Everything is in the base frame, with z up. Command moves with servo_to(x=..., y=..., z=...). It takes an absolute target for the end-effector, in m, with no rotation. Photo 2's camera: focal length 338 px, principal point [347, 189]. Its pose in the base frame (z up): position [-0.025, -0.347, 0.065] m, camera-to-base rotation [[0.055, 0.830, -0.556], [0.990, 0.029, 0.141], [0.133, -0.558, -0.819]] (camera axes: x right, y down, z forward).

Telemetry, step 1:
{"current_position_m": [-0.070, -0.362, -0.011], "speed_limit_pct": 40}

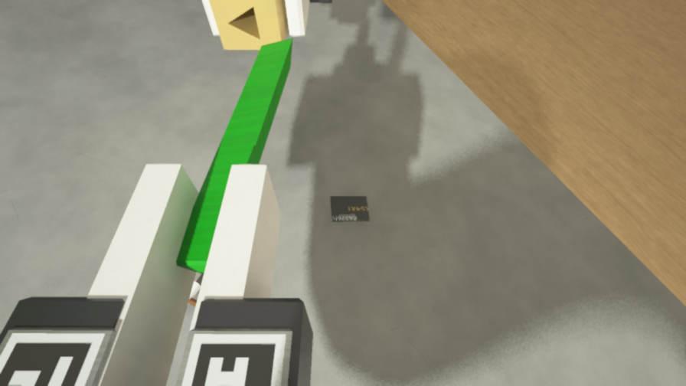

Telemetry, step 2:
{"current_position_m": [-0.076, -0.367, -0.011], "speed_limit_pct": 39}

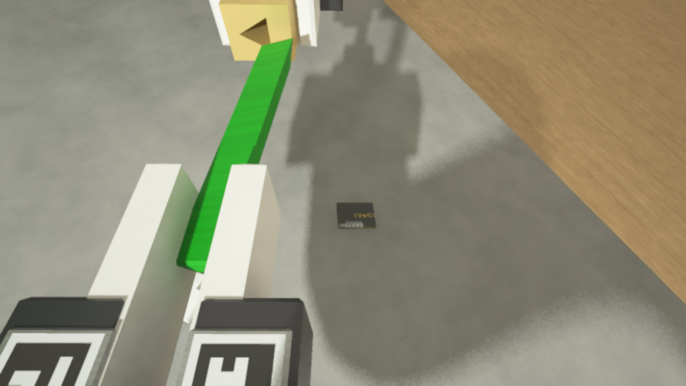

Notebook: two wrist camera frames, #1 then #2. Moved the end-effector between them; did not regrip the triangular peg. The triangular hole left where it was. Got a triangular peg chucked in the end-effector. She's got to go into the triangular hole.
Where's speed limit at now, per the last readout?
39%

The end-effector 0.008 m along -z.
servo_to(x=-0.076, y=-0.367, z=-0.019)
